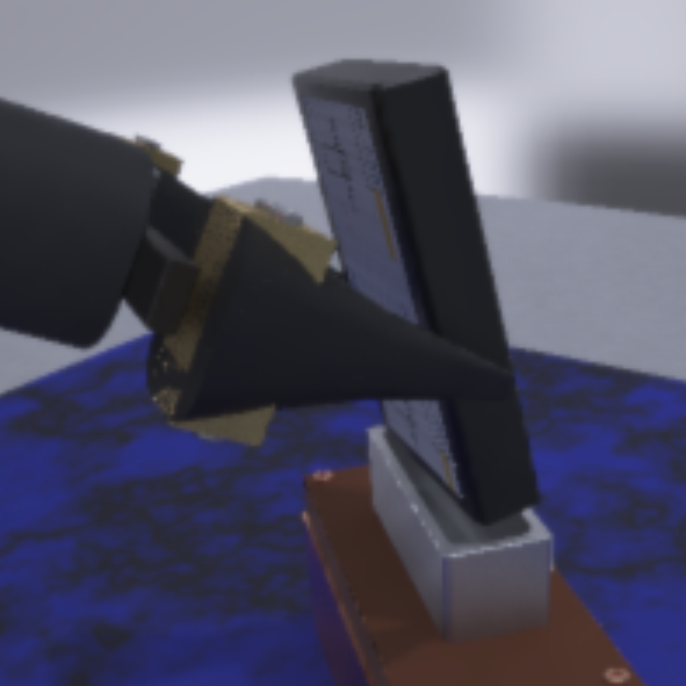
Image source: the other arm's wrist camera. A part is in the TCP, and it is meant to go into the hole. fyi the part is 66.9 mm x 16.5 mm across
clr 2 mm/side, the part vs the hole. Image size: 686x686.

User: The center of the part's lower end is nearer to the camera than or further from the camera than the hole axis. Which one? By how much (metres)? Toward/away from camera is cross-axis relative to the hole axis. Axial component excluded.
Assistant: Nearer, 0.003 m
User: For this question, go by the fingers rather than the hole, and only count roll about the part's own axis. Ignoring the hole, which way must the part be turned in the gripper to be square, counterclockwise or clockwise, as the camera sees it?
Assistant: It must be turned counterclockwise in the gripper.
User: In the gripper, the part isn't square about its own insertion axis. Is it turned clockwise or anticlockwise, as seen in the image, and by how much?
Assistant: clockwise, 5°
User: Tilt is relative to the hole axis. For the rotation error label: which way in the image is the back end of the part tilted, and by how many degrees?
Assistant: Left, 11°
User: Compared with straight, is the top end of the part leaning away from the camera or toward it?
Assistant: Toward
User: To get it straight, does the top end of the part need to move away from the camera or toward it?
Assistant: Away
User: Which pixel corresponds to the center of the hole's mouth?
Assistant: (450, 476)
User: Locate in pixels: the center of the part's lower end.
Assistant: (457, 464)
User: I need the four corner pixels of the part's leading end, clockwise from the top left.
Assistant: (389, 430), (435, 412), (539, 504), (483, 527)
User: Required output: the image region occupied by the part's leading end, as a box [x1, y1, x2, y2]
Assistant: [389, 412, 539, 527]
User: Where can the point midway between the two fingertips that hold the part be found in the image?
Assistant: (432, 338)
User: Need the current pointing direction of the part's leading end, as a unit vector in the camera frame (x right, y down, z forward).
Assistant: [0.20, 0.85, 0.48]
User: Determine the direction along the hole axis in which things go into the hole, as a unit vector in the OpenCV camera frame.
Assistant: [0.02, 0.90, 0.45]
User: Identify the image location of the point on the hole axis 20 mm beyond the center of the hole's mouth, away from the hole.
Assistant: (447, 403)
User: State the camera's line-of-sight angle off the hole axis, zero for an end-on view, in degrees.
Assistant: 64 degrees
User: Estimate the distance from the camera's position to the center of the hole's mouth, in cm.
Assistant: 27.6 cm
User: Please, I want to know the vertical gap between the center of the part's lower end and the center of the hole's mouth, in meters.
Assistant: 0.005 m
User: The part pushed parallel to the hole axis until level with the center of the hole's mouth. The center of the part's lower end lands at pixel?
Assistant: (457, 480)
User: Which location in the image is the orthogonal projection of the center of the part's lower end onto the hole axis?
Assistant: (449, 460)
